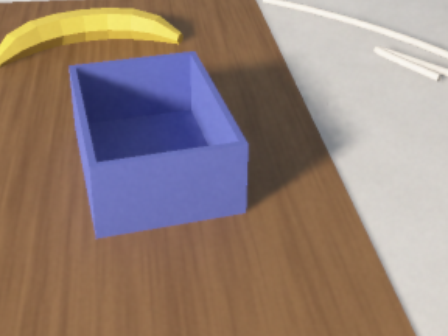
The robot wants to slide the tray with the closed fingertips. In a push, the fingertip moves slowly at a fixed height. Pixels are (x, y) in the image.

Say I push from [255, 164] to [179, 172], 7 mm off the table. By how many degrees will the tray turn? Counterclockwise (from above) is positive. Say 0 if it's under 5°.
-21

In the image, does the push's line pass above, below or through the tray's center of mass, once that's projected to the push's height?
Below it

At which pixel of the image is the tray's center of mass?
[151, 141]

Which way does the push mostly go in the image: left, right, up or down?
left
